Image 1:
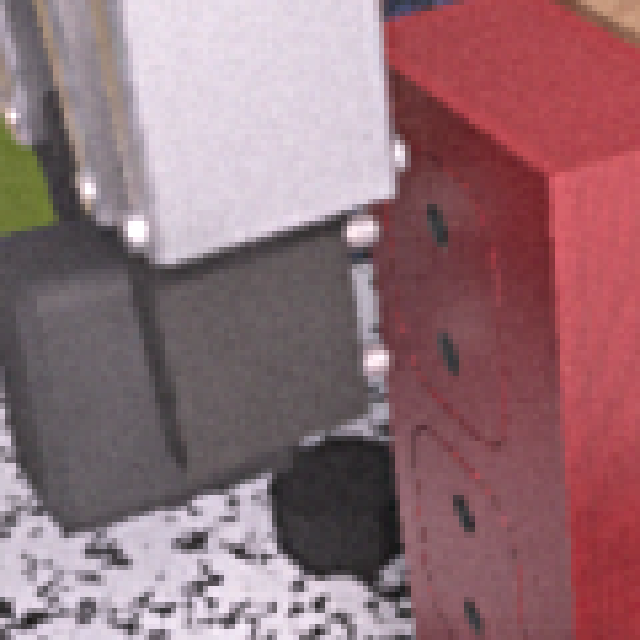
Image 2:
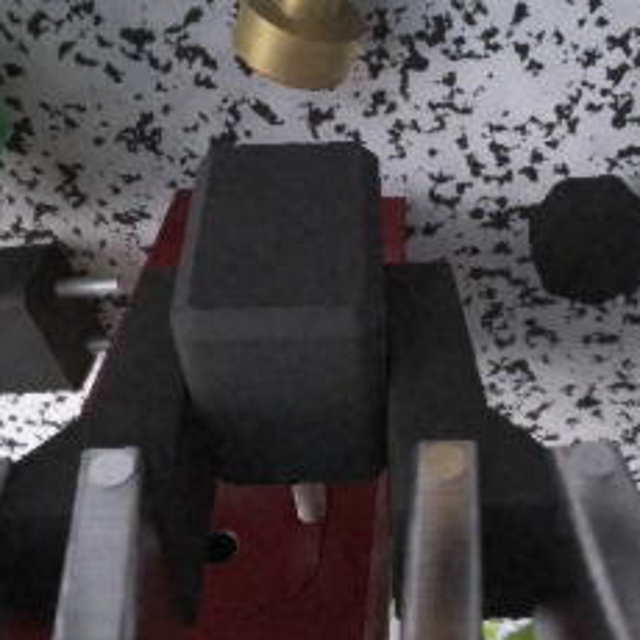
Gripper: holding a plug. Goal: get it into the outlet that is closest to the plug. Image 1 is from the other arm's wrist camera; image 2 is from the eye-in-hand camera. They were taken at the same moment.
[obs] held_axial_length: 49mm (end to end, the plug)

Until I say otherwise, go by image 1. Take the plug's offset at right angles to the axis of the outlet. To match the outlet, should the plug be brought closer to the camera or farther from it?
Closer
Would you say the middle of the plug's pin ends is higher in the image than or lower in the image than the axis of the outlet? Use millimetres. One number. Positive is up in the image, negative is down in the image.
2
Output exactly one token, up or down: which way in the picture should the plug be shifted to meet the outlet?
down
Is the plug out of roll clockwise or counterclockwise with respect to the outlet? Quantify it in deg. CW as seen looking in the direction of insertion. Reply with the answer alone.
Counterclockwise, 6 degrees
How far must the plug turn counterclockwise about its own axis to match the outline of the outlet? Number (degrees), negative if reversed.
-6
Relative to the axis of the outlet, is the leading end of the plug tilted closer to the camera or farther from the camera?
Farther
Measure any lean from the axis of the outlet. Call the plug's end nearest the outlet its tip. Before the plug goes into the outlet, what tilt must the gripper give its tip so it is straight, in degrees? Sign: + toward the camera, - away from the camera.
+2°
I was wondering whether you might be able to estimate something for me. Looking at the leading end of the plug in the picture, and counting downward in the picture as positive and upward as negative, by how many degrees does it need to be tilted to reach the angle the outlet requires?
-3°
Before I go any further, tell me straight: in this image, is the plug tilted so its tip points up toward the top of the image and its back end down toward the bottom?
No
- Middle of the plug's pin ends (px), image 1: (378, 293)
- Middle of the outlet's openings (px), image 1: (443, 291)
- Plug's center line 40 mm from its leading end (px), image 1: (87, 371)
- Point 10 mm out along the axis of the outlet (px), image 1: (373, 314)
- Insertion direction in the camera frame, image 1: [0.86, -0.30, 0.42]
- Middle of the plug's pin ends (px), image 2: (313, 459)
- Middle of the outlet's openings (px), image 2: (231, 494)
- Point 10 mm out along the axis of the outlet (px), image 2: (222, 454)
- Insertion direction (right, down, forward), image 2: [0.01, 0.71, 0.70]
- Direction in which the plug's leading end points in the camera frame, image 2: [0.02, 0.66, 0.75]
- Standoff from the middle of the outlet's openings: 4 mm
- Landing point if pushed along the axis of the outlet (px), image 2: (314, 473)
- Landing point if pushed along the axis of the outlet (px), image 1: (402, 285)
